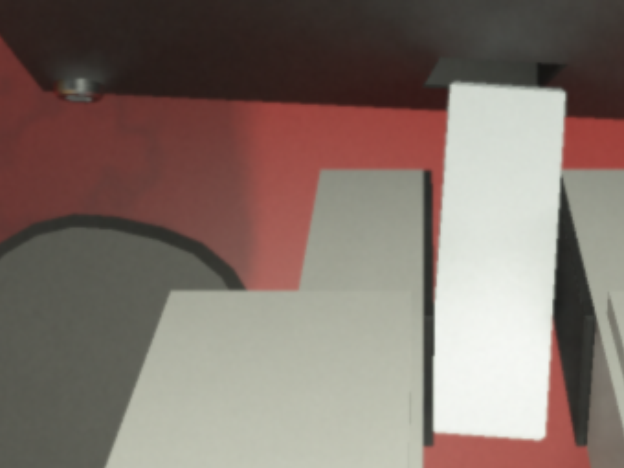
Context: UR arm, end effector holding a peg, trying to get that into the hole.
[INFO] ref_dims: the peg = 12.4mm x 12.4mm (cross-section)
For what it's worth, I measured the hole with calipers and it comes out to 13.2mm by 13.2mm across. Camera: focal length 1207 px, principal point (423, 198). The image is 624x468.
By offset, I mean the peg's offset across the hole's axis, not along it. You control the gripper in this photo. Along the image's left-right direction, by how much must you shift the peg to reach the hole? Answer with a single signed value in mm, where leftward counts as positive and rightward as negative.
+1.5 mm

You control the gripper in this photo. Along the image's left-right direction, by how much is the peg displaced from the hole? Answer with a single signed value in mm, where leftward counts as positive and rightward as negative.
-1.5 mm

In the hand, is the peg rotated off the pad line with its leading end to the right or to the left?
right

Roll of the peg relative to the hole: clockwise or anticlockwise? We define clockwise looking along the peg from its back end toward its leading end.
anticlockwise

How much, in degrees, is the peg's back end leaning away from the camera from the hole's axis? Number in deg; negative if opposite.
1

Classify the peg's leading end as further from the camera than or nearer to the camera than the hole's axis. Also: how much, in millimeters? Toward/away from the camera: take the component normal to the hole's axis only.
further, 2.7 mm

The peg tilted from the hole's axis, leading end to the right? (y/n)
yes

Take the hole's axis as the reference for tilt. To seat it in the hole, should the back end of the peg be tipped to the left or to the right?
right

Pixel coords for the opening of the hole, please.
(491, 76)

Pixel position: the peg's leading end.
(504, 96)

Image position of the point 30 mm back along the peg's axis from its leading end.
(486, 362)

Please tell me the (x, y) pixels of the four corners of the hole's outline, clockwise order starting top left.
(441, 58), (564, 64), (536, 92), (425, 86)

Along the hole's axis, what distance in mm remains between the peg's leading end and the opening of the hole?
1.6 mm

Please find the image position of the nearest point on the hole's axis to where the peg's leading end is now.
(491, 90)

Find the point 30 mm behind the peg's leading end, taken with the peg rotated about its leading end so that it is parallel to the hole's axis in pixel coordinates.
(501, 363)

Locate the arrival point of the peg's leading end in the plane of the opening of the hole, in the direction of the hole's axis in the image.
(504, 82)

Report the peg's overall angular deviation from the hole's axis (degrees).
3°
